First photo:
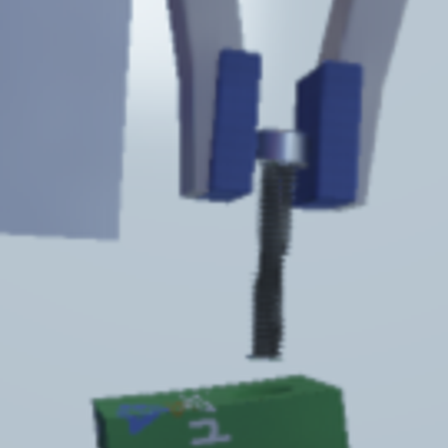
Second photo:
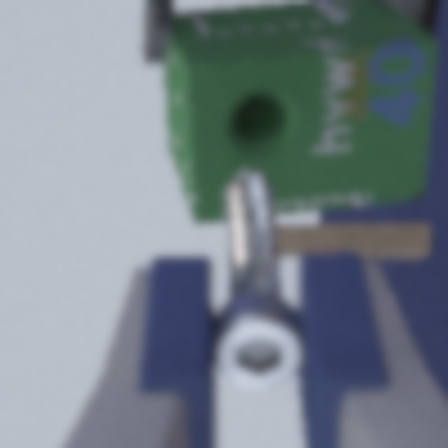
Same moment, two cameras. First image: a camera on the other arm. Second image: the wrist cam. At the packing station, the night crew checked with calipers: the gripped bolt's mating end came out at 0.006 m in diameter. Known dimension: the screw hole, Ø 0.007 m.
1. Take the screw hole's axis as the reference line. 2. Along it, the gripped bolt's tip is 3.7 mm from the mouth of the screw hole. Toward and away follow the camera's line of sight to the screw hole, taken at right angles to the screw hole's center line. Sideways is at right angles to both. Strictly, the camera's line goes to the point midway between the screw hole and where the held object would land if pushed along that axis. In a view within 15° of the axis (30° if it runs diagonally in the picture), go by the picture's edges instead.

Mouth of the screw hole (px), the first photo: [260, 391]
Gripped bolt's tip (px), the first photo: [264, 359]
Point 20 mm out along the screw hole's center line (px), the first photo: [244, 255]
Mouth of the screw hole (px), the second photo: [263, 123]
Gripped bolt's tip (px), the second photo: [249, 190]
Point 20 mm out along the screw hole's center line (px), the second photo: [304, 191]
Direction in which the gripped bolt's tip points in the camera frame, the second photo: [0.03, -0.54, 0.84]
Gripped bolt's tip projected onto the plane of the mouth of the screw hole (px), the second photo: [243, 178]
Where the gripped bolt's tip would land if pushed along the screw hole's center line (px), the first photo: [267, 383]

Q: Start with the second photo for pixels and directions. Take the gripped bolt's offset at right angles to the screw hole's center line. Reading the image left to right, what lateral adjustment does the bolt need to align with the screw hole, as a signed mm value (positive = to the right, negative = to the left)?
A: +5.7 mm

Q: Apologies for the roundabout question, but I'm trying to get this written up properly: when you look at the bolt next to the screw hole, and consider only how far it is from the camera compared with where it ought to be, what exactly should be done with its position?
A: Move it closer to the camera

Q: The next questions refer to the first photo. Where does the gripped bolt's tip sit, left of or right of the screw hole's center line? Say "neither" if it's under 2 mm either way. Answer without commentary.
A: neither
